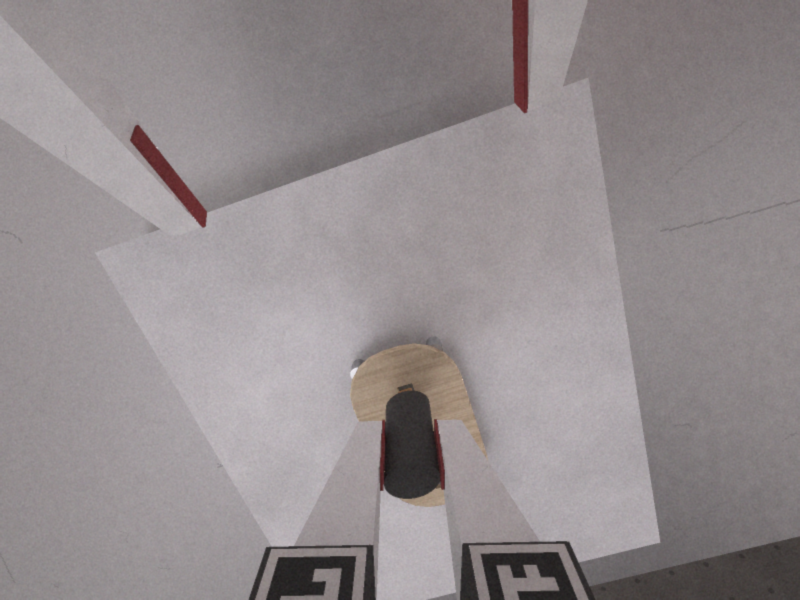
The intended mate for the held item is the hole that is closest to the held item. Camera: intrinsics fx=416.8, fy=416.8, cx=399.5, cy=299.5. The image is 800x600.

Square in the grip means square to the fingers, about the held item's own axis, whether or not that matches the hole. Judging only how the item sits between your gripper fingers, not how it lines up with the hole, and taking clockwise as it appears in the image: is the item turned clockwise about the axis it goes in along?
No

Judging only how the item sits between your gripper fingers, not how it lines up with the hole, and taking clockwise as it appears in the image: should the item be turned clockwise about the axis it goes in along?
Yes
